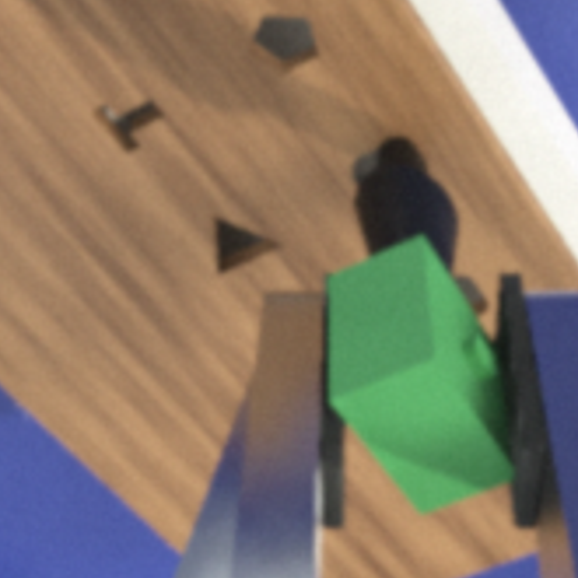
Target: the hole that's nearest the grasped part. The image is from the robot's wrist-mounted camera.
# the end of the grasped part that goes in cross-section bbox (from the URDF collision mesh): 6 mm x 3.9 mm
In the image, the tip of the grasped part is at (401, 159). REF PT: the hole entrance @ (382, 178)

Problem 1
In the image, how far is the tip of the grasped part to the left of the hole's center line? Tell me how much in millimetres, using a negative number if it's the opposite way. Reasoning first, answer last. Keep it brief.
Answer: Tip at (401, 159), hole at (382, 178)
Gap along the axis ≈ 0.2 mm
Pushed straight in, it lands at (401, 158)
Its miss has a component of 21.0 px to the right
Scale that way ≈ 10.57 px/mm
Offset = 21.0 / 10.57 = 2.0 mm
So: -2.0
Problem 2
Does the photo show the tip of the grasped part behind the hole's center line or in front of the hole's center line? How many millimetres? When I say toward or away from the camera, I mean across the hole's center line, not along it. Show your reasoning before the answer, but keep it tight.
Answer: Tip at (401, 159), hole at (382, 178)
Gap along the axis ≈ 0.2 mm
Pushed straight in, it lands at (401, 158)
Its miss has a component of 19.5 px toward the viewer
Scale that way ≈ 8.41 px/mm
Offset = 19.5 / 8.41 = 2.3 mm
So: In front, 2.3 mm
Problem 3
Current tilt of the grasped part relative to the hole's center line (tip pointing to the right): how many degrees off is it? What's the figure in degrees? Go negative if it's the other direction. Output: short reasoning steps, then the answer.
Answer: Tip at (401, 159)
30 mm back along its center line: (423, 391)
If it were straight, that would be at (417, 397)
The difference has a component of 6.1 px to the right
At about 13.25 px/mm, that's 6.1 / 13.25 = 0.5 mm
Its tail end leans asin(0.5 / 30) = 1° that way, so its tip points to the left
So: -1
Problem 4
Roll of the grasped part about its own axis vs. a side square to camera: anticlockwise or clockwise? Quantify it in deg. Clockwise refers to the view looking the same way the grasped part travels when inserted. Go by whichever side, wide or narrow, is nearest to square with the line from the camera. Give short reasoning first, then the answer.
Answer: Across its tip, its midline runs from (383, 167) to (420, 151)
Square to the camera, that would run from (381, 161) to (422, 157)
So it's rolled about 23° anticlockwise
So: Anticlockwise, 23 deg
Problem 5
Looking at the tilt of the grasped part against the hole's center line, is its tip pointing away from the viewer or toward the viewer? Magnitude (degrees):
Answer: Away, 1 deg
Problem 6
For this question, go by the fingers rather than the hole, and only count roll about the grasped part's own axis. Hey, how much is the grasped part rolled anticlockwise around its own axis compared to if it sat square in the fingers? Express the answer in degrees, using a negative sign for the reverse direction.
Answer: 29
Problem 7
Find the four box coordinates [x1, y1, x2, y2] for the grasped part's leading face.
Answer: [376, 134, 427, 183]
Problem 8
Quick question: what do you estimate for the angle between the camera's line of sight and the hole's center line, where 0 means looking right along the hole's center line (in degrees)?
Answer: 38 deg
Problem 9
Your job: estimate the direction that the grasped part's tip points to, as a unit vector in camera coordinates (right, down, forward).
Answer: [-0.02, -0.57, 0.82]
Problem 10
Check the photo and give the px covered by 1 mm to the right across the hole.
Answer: 10.5
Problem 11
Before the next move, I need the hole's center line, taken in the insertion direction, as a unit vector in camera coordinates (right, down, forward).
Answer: [-0.01, -0.59, 0.81]
